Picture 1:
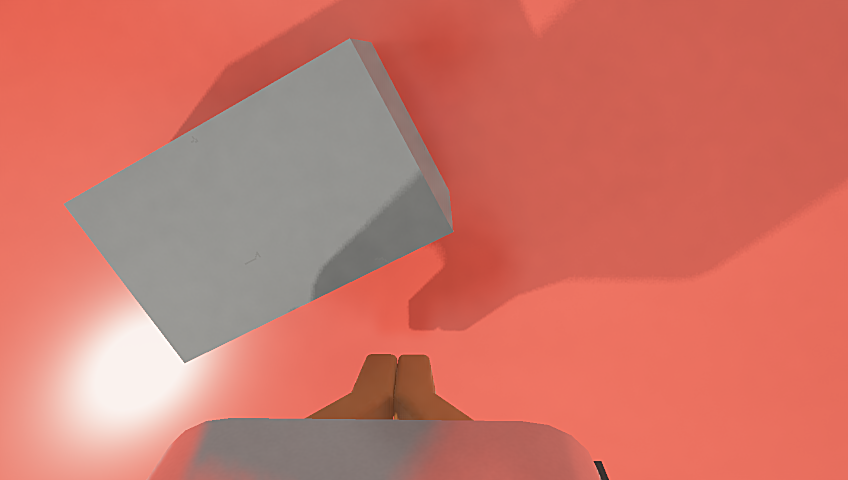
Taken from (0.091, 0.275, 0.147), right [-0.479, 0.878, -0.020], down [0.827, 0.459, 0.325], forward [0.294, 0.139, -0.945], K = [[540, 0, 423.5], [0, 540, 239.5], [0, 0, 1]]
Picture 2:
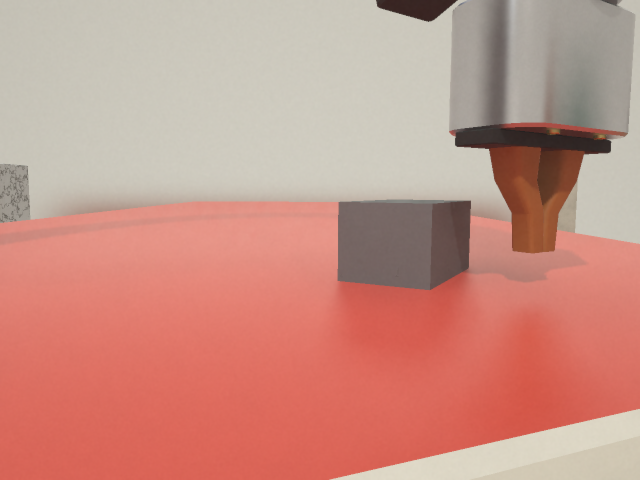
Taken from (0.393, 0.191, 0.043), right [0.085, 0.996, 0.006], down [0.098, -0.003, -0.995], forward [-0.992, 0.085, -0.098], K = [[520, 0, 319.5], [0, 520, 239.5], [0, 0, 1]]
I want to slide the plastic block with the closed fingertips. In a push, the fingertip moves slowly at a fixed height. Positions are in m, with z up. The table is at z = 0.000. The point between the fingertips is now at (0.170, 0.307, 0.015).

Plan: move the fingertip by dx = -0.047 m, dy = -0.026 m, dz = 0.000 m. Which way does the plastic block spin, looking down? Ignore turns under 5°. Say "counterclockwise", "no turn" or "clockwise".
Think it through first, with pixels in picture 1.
The push goes from (397, 371) to (393, 186).
In picture 1, it goes mostly up.
The center of mass is at (281, 196). Projected to the push's height, it's at (284, 193).
The push's line passes right of the center of mass.
Pushing up, right of the center of mass, turns it counterclockwise.
Answer: counterclockwise
